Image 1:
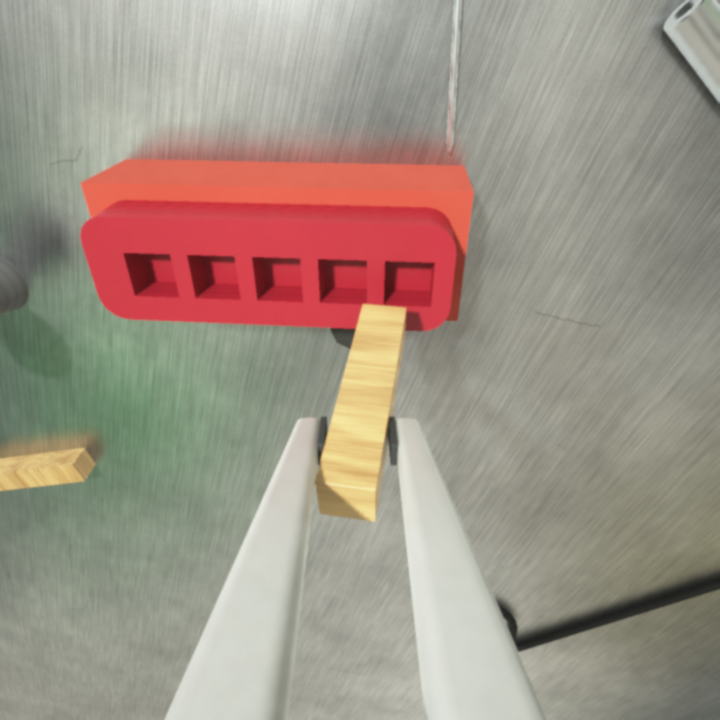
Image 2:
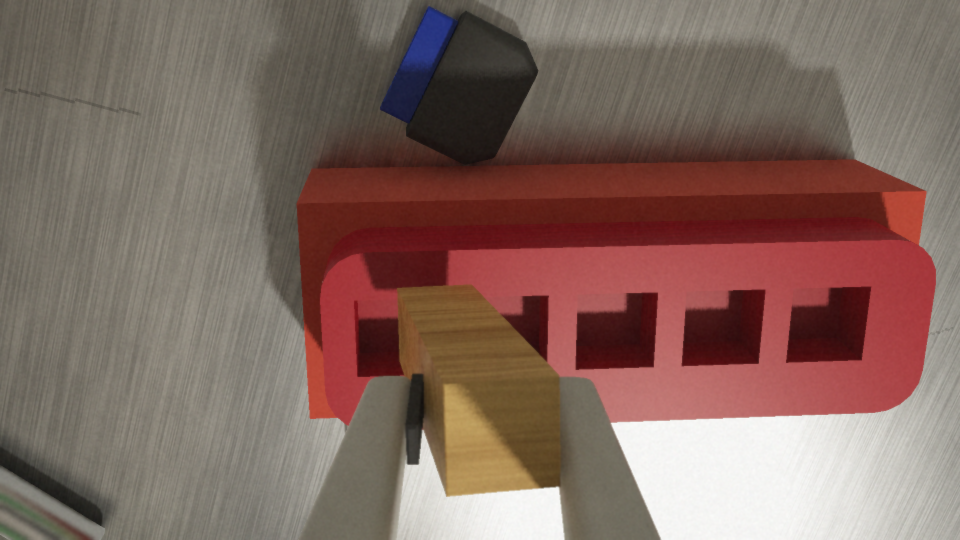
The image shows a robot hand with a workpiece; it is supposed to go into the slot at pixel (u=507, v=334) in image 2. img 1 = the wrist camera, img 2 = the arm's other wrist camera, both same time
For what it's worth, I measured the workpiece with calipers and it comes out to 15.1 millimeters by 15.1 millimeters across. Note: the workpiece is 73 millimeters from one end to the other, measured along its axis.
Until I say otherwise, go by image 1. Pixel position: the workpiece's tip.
(384, 322)
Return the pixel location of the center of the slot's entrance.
(342, 282)
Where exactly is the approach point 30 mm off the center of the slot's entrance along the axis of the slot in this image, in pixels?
(332, 322)
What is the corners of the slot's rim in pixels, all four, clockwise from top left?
(317, 258), (367, 260), (366, 304), (319, 303)
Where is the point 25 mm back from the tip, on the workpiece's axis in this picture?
(373, 371)
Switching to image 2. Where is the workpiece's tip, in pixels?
(435, 322)
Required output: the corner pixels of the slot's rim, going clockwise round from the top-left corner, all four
(466, 297), (548, 295), (547, 370), (467, 373)
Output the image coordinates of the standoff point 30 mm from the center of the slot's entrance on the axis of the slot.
(523, 393)
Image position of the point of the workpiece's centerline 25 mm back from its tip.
(452, 351)
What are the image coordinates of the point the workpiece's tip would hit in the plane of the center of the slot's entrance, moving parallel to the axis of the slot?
(433, 300)
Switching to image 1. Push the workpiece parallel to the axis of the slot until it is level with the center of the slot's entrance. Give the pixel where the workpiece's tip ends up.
(385, 304)
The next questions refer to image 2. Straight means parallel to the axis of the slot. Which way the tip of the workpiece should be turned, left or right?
It should be turned to the right.
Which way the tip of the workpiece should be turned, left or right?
It should be turned to the right.
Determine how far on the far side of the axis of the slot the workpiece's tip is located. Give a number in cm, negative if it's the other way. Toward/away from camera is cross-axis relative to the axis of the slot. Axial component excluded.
-1.11
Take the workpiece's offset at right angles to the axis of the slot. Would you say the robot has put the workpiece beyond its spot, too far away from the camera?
No
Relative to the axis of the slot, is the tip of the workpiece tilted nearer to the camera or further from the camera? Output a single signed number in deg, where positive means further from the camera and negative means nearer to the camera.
8
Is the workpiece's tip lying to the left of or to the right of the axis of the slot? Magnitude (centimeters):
1.44 cm left
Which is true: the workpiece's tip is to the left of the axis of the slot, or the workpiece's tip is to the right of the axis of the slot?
left
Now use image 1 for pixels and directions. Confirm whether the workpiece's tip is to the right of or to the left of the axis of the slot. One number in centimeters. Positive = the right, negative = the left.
1.71
